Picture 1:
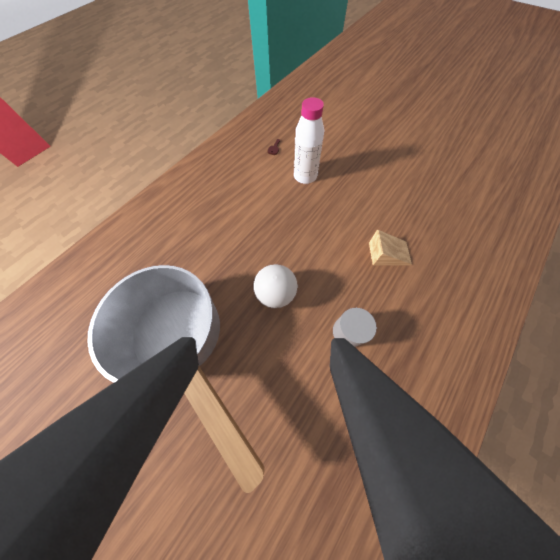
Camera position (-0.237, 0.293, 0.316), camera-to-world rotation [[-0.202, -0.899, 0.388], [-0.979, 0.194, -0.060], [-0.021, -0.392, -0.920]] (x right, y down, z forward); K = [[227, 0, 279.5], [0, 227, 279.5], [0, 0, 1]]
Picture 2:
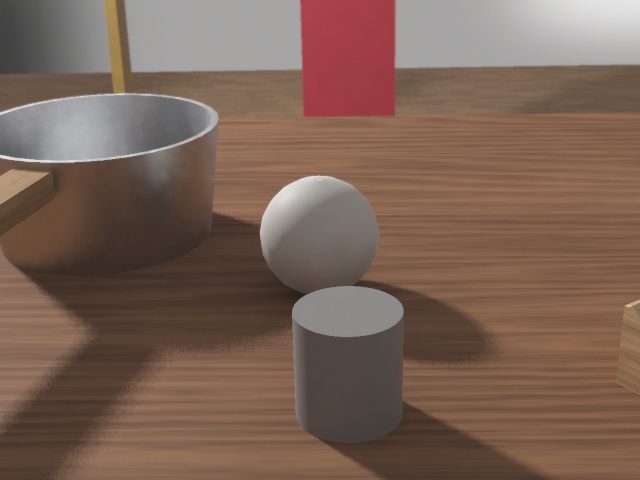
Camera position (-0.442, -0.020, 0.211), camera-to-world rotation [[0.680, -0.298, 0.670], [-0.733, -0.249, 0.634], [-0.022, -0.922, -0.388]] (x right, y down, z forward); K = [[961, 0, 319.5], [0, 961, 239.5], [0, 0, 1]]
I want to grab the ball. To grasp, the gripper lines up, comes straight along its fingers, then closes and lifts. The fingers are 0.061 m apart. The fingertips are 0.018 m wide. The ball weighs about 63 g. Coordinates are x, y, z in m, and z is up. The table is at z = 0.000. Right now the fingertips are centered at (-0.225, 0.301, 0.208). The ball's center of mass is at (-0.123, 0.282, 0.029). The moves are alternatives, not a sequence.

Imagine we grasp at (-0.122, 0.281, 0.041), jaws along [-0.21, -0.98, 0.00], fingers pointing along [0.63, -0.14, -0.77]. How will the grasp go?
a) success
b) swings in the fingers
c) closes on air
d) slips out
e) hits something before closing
a

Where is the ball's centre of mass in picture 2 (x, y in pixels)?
(319, 235)

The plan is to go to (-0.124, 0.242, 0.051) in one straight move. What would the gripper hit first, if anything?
The ball

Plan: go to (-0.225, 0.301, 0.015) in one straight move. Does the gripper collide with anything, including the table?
Yes
